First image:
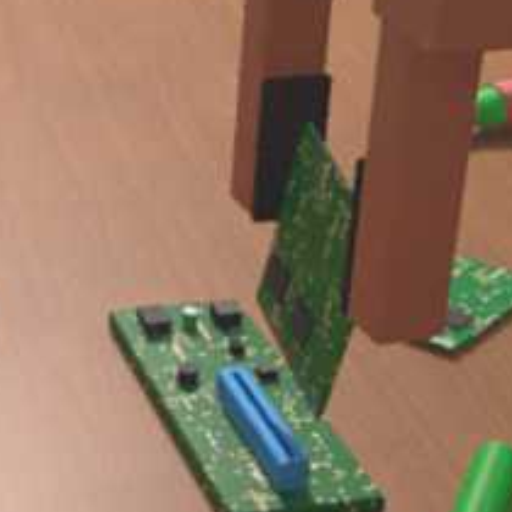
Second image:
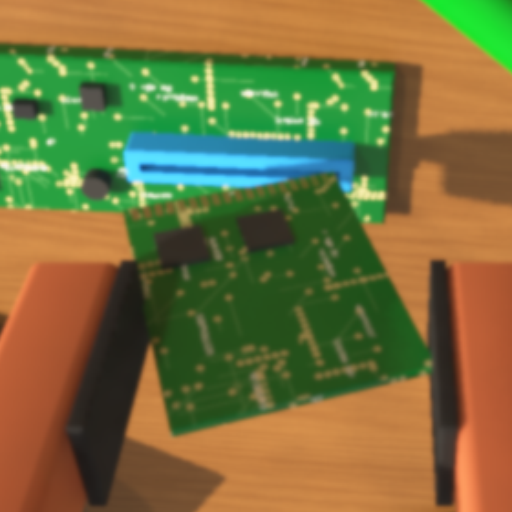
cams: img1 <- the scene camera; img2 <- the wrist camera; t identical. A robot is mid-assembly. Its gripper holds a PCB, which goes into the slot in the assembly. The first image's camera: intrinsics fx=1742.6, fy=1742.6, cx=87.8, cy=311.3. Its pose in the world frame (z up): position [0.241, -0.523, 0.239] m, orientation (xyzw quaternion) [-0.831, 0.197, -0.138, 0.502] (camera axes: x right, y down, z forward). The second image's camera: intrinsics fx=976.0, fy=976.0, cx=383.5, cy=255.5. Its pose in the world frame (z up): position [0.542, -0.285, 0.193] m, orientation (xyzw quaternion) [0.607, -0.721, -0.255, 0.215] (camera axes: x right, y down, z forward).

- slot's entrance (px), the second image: (239,172)
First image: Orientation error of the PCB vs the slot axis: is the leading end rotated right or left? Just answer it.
left
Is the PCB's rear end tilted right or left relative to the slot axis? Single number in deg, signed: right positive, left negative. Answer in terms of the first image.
8
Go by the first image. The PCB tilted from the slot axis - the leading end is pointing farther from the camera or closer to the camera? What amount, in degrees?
17 deg farther
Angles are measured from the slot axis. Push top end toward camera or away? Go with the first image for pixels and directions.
away
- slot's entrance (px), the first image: (262,412)
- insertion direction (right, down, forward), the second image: [0.00, -0.63, 0.78]
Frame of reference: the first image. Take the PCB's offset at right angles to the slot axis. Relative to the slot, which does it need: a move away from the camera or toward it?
toward
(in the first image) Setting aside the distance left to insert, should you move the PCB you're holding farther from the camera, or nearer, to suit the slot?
Nearer
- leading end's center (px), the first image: (287,358)
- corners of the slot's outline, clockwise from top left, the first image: (230,372), (238,371), (296,455), (287,456)
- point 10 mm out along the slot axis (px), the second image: (233,202)
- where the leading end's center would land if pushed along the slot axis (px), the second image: (239,150)
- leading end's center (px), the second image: (230,192)
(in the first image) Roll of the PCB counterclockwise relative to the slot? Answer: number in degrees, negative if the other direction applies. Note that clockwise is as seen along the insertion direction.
3
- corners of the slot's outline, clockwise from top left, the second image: (138,163), (340,172), (339,181), (139,172)
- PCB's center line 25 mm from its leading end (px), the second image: (262,277)
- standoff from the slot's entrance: 13.8 mm
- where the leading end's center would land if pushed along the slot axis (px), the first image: (282,410)
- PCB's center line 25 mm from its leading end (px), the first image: (312,279)
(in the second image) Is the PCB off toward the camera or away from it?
toward
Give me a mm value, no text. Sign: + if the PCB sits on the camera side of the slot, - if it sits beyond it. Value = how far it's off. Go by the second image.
4.8
